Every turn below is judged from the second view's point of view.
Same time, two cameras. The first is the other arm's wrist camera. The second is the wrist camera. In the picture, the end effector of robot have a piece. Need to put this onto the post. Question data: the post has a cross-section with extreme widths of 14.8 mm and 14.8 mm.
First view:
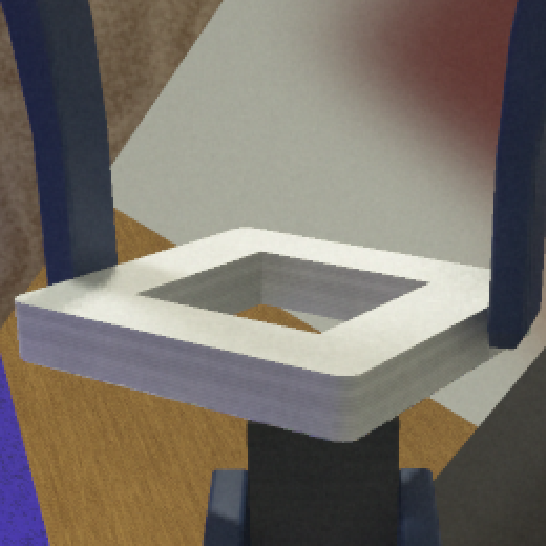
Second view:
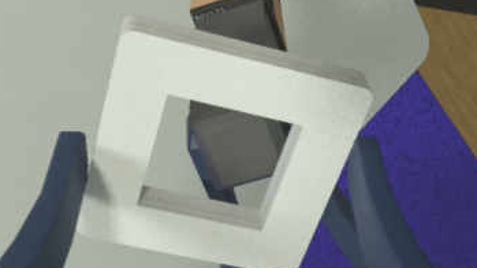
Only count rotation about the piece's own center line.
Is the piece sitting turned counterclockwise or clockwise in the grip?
clockwise
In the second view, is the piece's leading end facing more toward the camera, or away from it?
away
